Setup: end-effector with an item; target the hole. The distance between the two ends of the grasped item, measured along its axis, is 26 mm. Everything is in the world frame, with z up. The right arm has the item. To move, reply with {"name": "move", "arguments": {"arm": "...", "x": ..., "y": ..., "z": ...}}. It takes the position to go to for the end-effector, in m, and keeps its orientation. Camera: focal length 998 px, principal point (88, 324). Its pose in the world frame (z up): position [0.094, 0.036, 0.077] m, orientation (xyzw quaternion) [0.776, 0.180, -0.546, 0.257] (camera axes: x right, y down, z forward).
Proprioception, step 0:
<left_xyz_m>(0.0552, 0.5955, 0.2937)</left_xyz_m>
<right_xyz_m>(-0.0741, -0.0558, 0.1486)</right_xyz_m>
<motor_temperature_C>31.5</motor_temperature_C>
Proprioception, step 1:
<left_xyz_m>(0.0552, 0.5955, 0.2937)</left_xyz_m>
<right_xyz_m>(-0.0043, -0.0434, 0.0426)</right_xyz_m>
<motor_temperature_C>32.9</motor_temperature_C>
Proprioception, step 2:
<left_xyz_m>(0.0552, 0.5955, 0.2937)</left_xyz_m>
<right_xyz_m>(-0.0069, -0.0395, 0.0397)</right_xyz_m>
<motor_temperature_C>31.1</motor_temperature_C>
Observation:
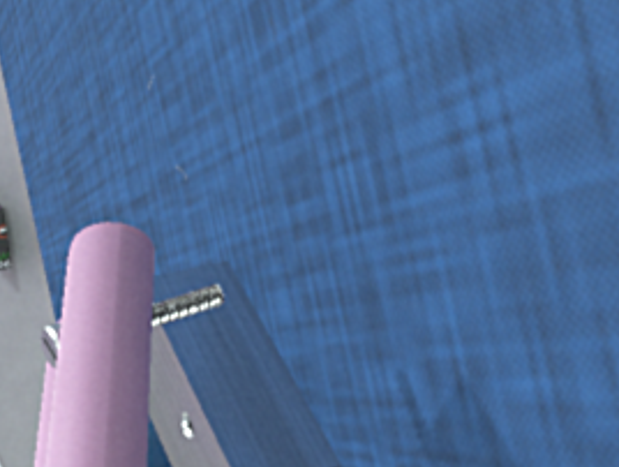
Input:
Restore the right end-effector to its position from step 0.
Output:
{"name": "move", "arguments": {"arm": "right", "x": -0.0741, "y": -0.0558, "z": 0.1486}}
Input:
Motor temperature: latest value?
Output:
31.1 C
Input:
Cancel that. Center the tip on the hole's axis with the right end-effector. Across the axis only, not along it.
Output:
{"name": "move", "arguments": {"arm": "right", "x": -0.0231, "y": -0.0790, "z": 0.0397}}
